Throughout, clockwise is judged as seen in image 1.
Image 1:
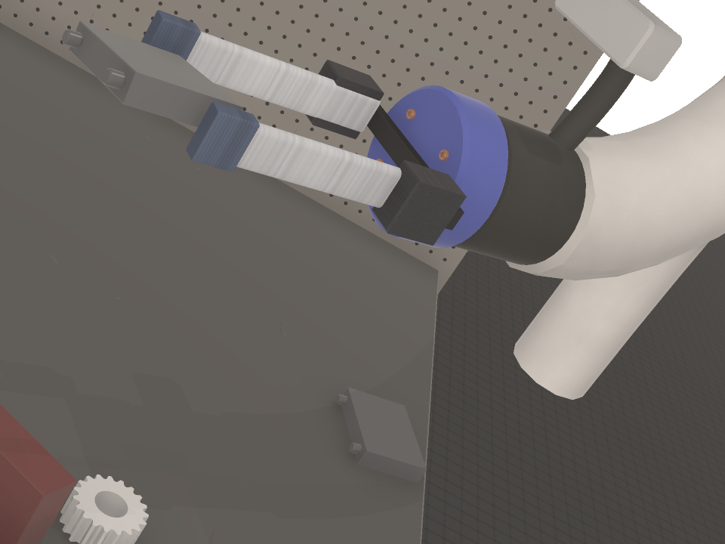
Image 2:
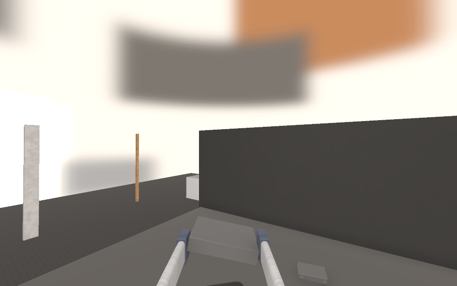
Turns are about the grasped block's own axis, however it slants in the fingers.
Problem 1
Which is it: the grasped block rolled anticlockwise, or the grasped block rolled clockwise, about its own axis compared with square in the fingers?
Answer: anticlockwise
